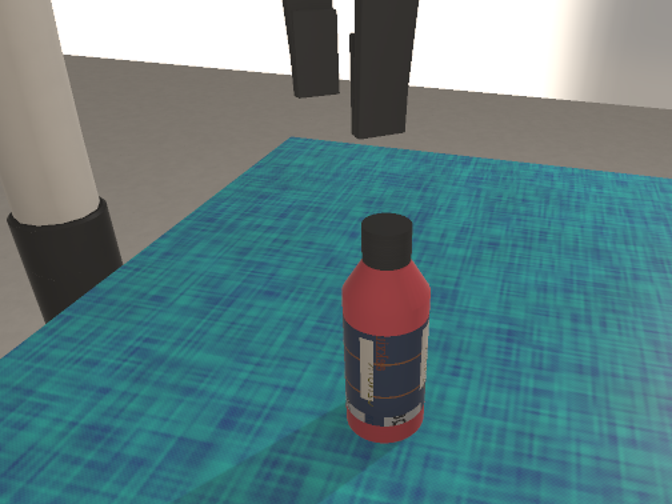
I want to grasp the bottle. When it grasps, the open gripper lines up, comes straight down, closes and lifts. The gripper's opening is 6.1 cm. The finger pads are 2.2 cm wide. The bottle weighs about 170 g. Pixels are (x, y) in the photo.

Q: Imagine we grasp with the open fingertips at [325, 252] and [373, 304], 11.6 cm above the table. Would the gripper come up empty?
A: Yes
